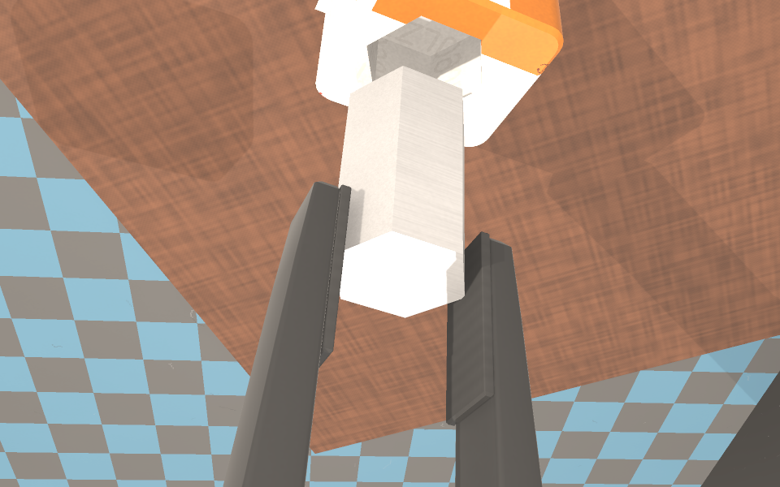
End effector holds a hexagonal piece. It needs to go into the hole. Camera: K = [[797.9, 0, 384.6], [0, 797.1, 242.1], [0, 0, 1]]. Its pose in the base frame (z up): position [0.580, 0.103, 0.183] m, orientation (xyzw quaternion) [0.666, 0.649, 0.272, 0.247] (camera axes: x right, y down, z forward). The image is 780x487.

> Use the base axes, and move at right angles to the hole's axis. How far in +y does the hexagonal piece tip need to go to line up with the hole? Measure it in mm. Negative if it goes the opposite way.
3.3
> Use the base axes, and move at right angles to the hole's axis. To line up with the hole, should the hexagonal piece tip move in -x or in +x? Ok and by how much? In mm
-x, 4.6 mm
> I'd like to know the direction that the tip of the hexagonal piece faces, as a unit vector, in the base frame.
[-0.16, 0.10, -0.98]
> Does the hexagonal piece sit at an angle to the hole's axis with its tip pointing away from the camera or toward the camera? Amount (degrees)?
Away, 2°
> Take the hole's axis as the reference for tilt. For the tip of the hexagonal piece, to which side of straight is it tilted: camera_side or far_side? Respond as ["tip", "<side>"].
["tip", "far_side"]
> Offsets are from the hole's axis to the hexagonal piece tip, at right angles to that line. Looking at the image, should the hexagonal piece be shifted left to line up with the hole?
No
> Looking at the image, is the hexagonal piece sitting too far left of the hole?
Yes
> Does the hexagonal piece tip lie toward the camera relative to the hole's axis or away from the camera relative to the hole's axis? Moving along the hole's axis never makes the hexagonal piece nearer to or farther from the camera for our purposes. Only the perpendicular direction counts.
Away
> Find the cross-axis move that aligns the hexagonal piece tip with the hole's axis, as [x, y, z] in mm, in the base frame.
[-4.6, 3.3, 1.2]
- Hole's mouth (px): (425, 67)
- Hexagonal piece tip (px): (408, 115)
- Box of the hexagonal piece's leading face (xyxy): [351, 68, 463, 156]
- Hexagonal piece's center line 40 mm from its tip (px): (399, 269)
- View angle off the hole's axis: 42°
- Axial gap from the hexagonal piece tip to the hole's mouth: 9.4 mm
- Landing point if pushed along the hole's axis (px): (409, 84)
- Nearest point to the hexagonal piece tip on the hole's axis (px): (424, 99)
